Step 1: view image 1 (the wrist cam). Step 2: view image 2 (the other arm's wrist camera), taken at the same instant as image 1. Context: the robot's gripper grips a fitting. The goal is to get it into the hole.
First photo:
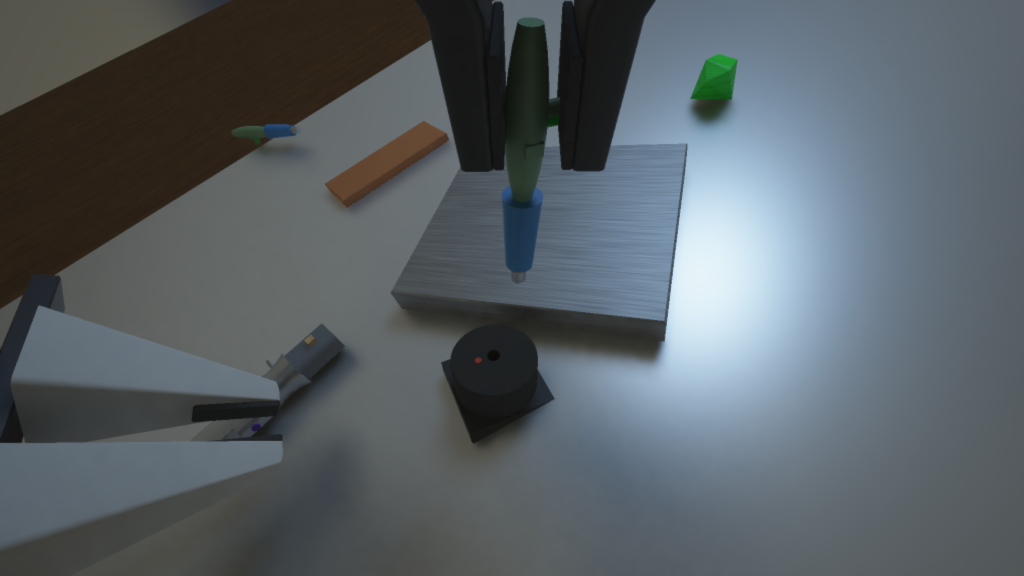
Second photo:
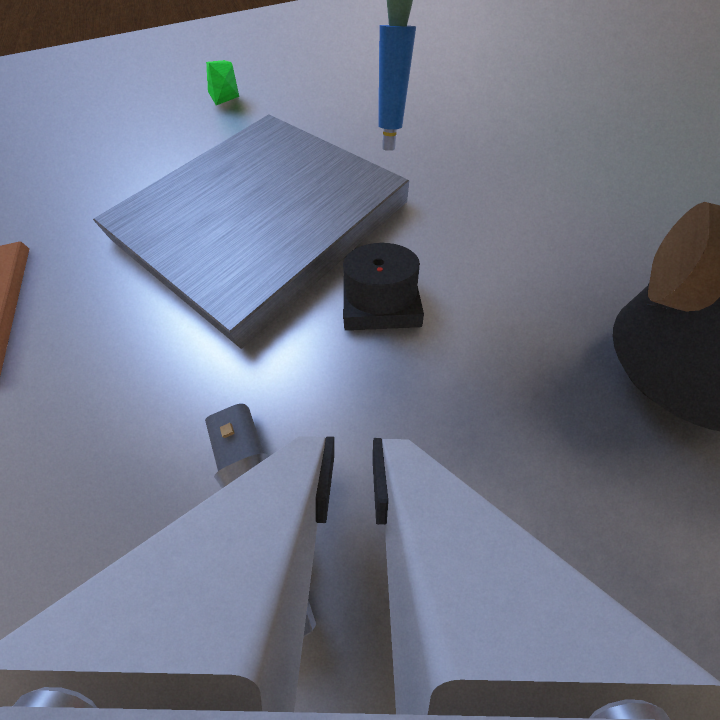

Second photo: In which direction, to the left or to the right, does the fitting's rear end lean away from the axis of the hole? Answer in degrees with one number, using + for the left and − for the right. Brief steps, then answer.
Tip at (388, 148)
20 mm back along its center line: (395, 59)
If it were straight, that would be at (390, 59)
The difference has a component of 4.8 px to the right
At about 3.94 px/mm, that's 4.8 / 3.94 = 1.2 mm
Its rear end leans asin(1.2 / 20) = 3° that way, so its tip points to the left
Answer: -3
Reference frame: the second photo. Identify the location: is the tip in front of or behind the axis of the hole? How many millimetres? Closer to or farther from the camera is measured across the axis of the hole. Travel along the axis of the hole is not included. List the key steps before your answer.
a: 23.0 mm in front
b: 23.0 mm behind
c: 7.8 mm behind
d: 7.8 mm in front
The second photo: tip at (388, 148), hole at (378, 261)
The first photo: tip at (518, 278), hole at (493, 355)
Let g be the gap along the axis, d the offset away from the second photo's camera, and s the offset to the right in the second photo
s ≈ 2.7 mm
In the second photo it looks 32.5 mm out along the axis: 0.85 g + 0.53 d - 0.01 s = 32.5
In the first photo it looks 8.2 mm across the axis (right is positive): 0.97 d + 0.24 s = 8.2
Solving: g = 33.4 mm, d = 7.8 mm
Answer: c
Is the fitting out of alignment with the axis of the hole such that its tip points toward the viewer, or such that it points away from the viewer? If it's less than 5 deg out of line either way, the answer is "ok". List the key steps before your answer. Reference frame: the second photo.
Tip at (388, 148)
20 mm back along its center line: (395, 59)
If it were straight, that would be at (390, 59)
The difference has a component of 0.3 px away from the viewer
At about 0.61 px/mm, that's 0.3 / 0.61 = 0.5 mm
Its rear end leans asin(0.5 / 20) = 1° that way, so its tip points toward the viewer
Answer: ok
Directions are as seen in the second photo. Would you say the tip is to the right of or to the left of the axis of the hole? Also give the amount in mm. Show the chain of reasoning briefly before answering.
Tip at (388, 148), hole at (378, 261)
Gap along the axis ≈ 33.6 mm
Pushed straight in, it lands at (386, 250)
Its miss has a component of 7.3 px to the right
Scale that way ≈ 2.72 px/mm
Offset = 7.3 / 2.72 = 2.7 mm
Answer: 2.7 mm right
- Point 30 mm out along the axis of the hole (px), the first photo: (487, 288)
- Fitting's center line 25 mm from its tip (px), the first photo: (522, 199)
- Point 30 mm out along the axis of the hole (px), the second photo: (379, 171)
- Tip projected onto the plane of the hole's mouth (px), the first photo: (519, 354)
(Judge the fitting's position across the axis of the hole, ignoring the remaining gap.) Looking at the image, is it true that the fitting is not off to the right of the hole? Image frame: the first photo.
No
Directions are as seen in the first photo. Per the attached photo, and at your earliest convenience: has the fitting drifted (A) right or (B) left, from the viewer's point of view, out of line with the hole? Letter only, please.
A
